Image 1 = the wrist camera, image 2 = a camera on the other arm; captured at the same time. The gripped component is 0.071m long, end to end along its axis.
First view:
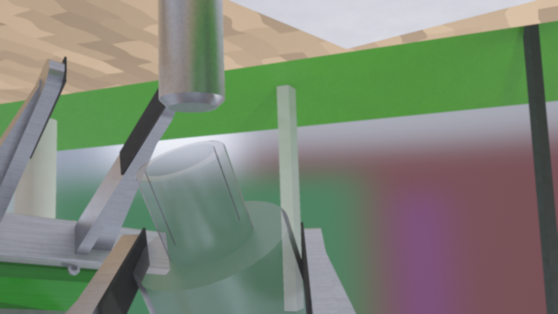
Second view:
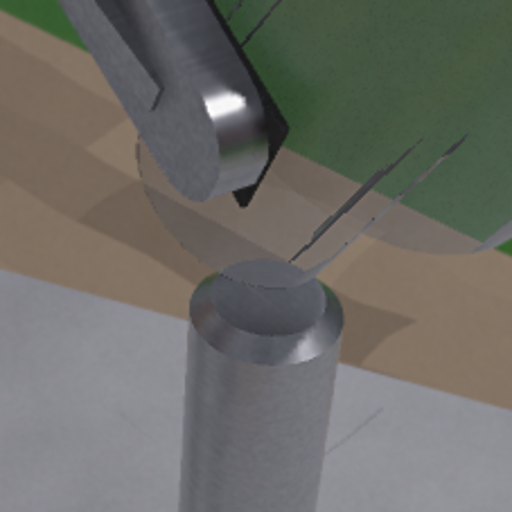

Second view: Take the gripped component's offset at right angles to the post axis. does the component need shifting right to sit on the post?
yes
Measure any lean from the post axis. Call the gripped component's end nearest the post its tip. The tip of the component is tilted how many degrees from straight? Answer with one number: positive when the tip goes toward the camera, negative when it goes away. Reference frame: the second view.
-13°
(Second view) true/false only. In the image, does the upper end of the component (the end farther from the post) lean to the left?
false
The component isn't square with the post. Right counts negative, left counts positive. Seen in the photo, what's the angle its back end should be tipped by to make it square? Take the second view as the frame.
27°
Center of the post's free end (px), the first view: (192, 107)
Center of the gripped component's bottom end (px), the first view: (179, 159)
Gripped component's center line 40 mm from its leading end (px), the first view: (233, 300)
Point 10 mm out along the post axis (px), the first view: (193, 149)
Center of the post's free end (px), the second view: (268, 297)
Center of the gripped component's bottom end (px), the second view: (239, 188)
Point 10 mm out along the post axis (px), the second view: (276, 216)
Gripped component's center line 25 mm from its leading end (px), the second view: (392, 27)
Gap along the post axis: 12 mm
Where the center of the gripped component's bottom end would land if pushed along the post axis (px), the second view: (231, 289)
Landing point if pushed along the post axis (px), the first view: (179, 106)
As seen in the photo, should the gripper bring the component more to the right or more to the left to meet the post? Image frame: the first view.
It should bring it more to the right.
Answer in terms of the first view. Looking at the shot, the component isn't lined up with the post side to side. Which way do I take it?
Right
